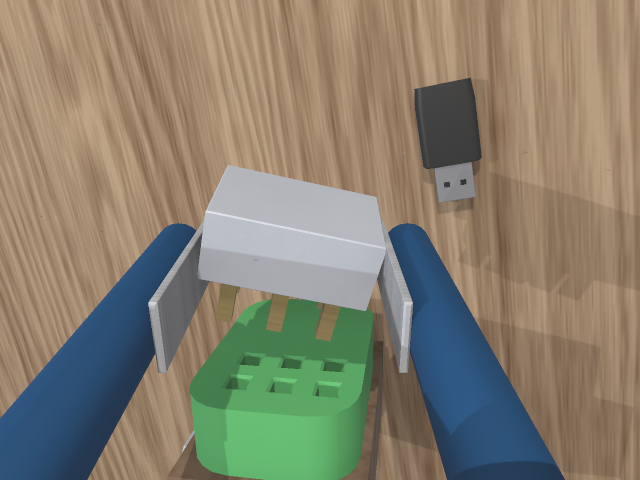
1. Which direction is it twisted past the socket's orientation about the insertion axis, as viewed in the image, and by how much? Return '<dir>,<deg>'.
counterclockwise,10
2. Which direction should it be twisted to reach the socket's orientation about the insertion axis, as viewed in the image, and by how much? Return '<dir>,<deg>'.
clockwise,10
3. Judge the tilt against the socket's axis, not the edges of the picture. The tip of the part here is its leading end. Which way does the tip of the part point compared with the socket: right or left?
Left
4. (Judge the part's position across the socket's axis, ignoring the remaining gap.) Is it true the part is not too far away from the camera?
Yes
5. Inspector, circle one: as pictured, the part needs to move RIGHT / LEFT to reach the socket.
Right
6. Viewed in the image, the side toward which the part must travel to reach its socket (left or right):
Right
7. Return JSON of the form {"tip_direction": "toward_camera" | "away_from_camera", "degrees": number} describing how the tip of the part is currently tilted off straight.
{"tip_direction": "away_from_camera", "degrees": 15}
